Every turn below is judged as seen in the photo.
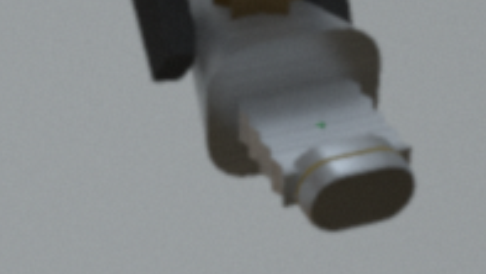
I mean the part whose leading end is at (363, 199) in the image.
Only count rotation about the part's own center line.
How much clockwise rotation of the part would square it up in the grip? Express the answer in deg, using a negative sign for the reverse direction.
9
